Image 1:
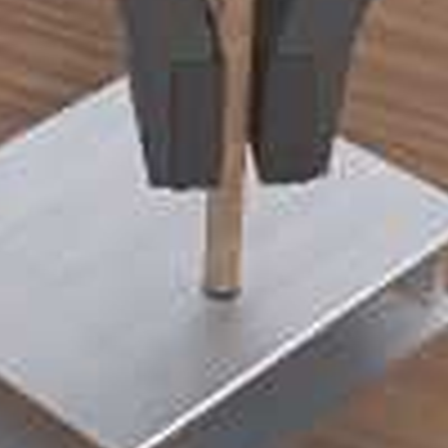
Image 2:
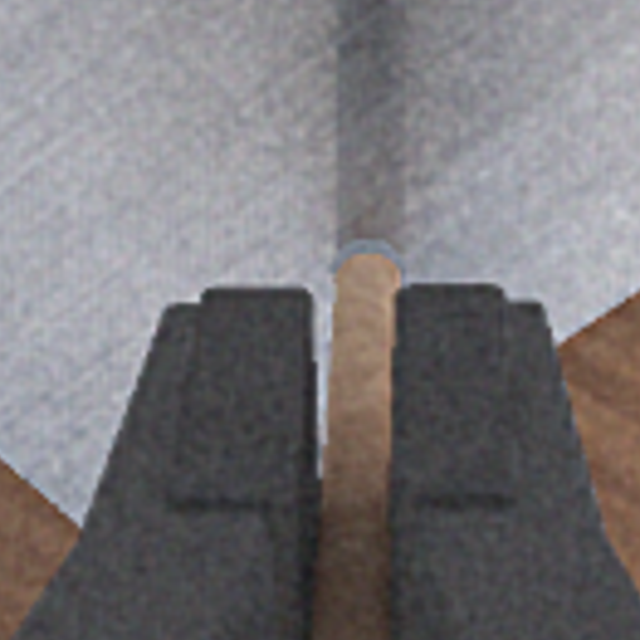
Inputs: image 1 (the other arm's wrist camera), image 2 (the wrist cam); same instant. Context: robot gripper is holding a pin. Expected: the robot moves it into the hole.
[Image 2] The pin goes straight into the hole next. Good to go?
Yes. It's lined up and straight, so slide it straight in.
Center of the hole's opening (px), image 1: (220, 288)
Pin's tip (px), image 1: (221, 280)
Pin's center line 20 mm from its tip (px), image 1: (227, 159)
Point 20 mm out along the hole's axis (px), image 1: (225, 168)
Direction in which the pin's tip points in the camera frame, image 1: [0.00, 0.78, 0.62]
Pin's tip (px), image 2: (368, 281)
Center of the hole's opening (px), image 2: (367, 270)
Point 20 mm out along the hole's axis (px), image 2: (359, 445)
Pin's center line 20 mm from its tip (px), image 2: (360, 460)
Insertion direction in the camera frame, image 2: [-0.02, -0.43, 0.90]
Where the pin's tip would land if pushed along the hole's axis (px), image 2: (368, 270)
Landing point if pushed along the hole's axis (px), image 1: (221, 288)
